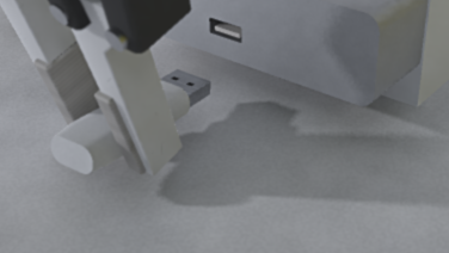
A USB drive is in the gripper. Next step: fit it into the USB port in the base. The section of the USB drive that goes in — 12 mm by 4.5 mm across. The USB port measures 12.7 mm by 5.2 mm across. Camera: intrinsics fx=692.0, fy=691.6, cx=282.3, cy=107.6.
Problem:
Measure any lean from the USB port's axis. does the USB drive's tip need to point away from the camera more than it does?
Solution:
no

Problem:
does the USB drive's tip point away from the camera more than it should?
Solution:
yes

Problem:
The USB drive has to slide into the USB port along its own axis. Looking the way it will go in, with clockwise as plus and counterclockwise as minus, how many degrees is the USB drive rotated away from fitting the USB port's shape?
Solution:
+4°

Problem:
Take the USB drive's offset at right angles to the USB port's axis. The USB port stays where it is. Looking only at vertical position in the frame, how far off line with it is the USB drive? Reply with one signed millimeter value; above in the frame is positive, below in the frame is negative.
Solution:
-9.1 mm

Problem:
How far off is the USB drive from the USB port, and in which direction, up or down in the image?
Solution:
9.1 mm down

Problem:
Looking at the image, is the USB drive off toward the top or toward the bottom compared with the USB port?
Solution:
It's off toward the bottom of the image.

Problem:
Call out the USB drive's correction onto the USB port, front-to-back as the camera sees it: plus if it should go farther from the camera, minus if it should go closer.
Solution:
-5.7 mm

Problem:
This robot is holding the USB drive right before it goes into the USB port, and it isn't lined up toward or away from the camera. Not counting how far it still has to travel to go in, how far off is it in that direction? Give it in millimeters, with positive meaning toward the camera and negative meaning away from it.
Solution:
-5.7 mm
